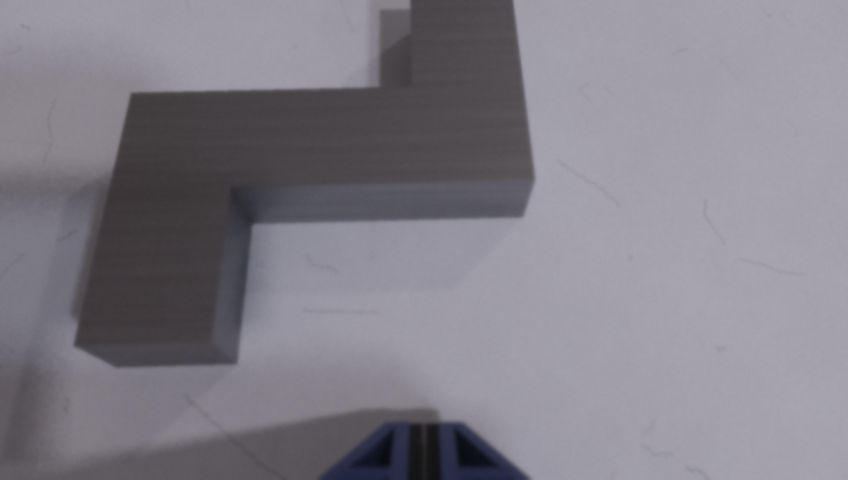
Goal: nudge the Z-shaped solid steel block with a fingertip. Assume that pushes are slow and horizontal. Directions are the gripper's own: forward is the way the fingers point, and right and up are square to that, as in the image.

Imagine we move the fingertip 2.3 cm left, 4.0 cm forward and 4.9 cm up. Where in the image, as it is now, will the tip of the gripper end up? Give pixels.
(315, 134)

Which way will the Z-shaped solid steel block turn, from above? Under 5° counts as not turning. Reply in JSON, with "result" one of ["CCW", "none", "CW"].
{"result": "none"}
